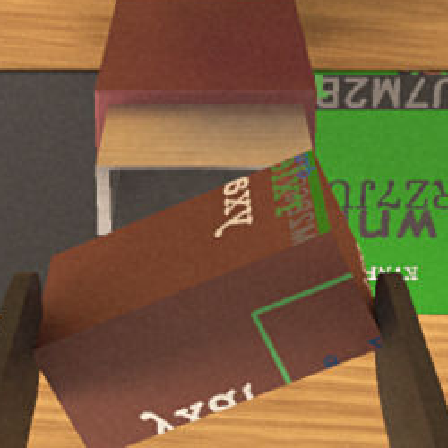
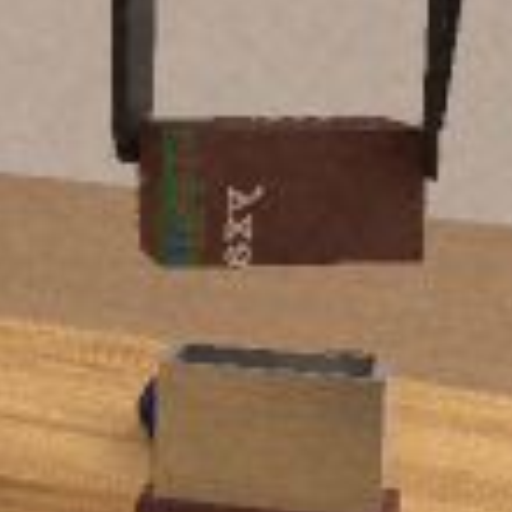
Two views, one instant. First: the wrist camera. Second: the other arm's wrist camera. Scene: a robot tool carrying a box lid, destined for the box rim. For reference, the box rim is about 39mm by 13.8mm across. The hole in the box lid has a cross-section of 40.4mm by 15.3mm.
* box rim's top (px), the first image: (205, 200)
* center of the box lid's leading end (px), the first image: (206, 252)
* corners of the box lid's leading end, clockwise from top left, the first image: (52, 255), (312, 147), (360, 250), (107, 351)
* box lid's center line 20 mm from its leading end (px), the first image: (207, 337)
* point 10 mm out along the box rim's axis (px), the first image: (206, 232)
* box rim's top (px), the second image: (274, 359)
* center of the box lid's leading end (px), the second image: (276, 253)
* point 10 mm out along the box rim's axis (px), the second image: (276, 303)
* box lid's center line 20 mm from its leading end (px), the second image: (279, 137)
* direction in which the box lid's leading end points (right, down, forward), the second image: [-0.02, 0.99, 0.12]
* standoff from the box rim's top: 19.3 mm
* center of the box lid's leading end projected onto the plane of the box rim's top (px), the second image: (272, 363)
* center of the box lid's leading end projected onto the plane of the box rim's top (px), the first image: (206, 188)

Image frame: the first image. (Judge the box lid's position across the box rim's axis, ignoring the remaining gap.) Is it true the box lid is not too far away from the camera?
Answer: Yes

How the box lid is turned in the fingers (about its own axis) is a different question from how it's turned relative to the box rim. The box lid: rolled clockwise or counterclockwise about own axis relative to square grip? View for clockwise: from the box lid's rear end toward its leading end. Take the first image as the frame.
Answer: counterclockwise

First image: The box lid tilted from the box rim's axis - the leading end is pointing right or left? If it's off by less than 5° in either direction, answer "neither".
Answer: neither

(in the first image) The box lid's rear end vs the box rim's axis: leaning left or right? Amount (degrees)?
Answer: 0°

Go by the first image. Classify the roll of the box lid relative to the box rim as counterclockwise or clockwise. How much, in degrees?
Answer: counterclockwise, 25°

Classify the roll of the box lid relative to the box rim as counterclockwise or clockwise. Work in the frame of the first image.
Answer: counterclockwise

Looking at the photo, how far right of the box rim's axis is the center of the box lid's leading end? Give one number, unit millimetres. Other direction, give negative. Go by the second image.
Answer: -0.4
